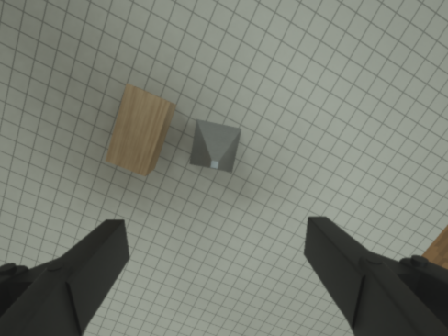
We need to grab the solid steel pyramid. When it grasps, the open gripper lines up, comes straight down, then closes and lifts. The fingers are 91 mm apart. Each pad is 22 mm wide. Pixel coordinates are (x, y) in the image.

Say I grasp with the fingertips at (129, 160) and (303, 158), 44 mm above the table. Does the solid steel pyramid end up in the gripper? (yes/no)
yes
